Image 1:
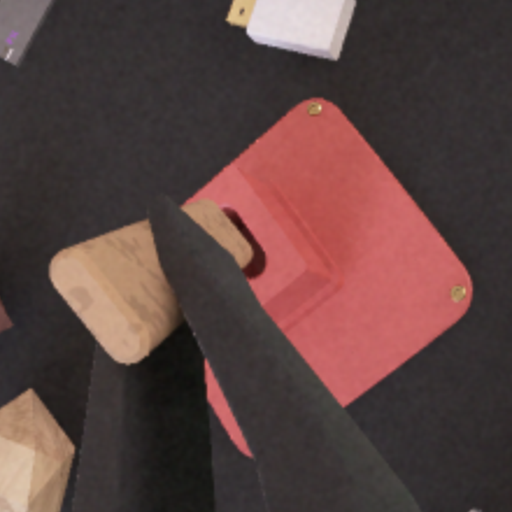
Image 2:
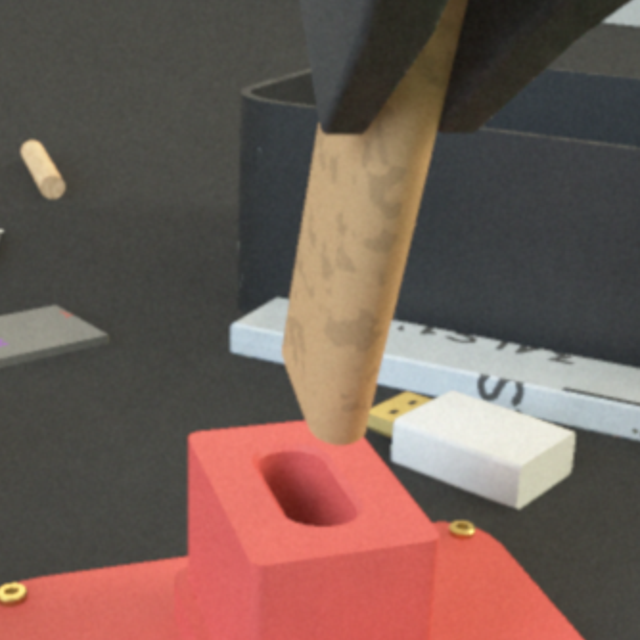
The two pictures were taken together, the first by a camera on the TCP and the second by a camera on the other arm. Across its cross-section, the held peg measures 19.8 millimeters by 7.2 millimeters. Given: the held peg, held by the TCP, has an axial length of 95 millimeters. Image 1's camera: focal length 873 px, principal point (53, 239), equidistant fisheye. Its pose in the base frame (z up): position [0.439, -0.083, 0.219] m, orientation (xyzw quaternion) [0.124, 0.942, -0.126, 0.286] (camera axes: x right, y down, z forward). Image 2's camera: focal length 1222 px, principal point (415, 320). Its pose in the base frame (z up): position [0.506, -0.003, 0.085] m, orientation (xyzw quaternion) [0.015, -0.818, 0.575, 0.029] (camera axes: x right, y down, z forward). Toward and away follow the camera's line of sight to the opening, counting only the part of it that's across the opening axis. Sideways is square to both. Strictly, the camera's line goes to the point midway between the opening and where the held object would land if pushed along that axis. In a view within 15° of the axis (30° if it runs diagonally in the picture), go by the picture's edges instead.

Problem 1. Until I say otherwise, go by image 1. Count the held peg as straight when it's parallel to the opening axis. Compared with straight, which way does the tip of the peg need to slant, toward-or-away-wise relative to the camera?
Toward the camera

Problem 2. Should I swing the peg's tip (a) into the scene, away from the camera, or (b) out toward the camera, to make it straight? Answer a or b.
b

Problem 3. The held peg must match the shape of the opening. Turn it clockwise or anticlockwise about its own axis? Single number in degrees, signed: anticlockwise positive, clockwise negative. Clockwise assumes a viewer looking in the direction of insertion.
0

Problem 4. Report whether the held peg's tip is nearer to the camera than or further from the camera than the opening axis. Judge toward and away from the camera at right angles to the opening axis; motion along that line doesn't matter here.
nearer

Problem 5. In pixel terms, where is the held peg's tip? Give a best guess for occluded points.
(222, 232)

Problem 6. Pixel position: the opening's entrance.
(236, 242)

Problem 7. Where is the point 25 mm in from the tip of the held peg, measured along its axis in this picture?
(201, 245)

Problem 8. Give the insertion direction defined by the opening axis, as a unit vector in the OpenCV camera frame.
[0.57, 0.17, 0.81]

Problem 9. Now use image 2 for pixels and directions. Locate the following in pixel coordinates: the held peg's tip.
(321, 394)

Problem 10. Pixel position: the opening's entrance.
(305, 482)

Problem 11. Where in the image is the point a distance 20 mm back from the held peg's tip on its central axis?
(346, 269)

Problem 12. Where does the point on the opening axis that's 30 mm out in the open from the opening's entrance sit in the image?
(314, 259)

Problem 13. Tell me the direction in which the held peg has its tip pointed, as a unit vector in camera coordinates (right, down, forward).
[-0.19, 0.75, 0.63]

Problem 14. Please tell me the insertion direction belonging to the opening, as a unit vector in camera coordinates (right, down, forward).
[-0.07, 0.94, 0.34]

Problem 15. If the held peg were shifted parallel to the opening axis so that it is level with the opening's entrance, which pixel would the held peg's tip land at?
(317, 483)

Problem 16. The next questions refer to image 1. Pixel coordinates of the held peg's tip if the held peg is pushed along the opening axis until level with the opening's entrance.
(241, 240)

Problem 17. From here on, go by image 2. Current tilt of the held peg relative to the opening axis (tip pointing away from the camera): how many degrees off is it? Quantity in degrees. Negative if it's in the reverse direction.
20

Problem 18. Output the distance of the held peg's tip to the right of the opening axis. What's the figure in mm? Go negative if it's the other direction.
1.5

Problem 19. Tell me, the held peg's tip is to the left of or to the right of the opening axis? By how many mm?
1.5 mm right

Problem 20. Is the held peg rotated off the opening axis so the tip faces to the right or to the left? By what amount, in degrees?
6 degrees left
